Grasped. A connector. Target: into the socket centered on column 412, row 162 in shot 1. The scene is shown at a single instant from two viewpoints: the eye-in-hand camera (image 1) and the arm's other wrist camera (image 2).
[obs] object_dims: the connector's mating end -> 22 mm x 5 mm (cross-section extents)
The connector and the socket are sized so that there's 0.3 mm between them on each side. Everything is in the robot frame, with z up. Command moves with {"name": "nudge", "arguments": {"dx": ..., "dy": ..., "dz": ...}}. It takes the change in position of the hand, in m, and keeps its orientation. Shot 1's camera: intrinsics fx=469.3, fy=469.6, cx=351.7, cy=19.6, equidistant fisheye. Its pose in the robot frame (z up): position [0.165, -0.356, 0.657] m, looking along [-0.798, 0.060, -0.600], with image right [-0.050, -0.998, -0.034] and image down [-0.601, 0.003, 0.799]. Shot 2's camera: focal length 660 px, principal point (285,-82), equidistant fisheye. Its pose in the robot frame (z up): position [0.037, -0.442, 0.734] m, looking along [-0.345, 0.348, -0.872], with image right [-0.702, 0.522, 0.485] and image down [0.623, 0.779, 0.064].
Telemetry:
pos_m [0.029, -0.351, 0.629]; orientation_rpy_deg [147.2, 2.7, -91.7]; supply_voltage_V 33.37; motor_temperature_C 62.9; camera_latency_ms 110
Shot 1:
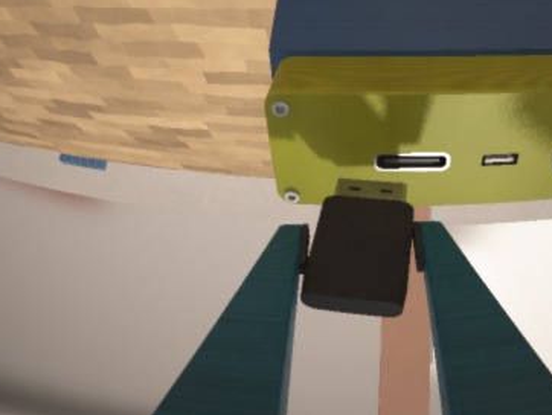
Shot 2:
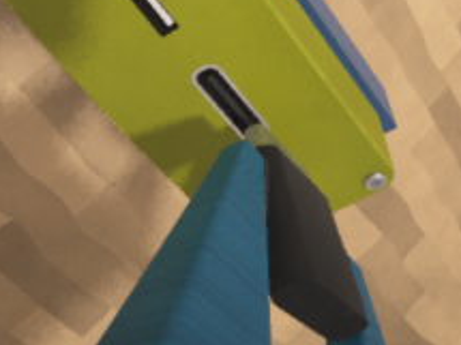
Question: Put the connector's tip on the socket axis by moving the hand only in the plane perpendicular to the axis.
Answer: {"name": "nudge", "arguments": {"dx": 0.003, "dy": -0.013, "dz": -0.002}}
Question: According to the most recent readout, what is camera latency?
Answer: 110 ms
